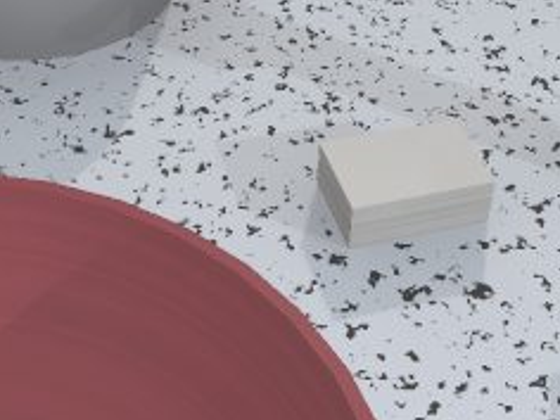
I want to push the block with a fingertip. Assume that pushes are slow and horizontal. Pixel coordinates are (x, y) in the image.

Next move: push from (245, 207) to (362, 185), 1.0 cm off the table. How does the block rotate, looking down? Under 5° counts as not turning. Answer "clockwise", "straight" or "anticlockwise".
straight
